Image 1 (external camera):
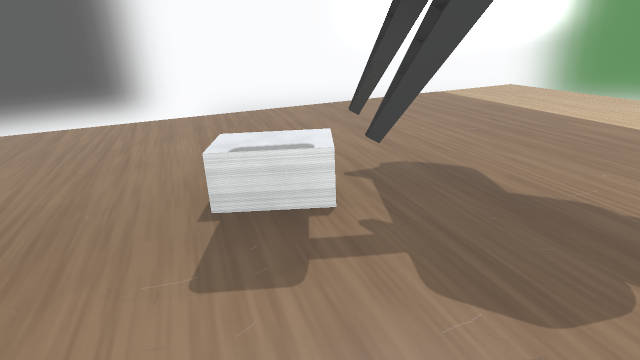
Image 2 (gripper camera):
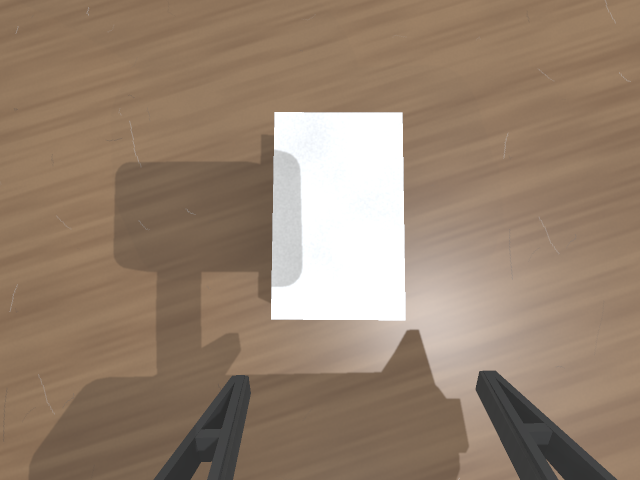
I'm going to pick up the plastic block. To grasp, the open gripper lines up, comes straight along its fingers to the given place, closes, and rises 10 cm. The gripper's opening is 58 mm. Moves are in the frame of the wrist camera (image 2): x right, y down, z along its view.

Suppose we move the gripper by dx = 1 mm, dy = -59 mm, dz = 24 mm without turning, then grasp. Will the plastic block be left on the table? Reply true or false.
false

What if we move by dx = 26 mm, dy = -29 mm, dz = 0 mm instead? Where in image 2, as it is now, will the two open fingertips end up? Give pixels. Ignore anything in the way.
(352, 272) and (579, 267)

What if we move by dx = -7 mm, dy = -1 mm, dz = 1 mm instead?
(222, 380) and (447, 376)

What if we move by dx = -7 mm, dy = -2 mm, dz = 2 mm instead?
(225, 374) and (448, 370)
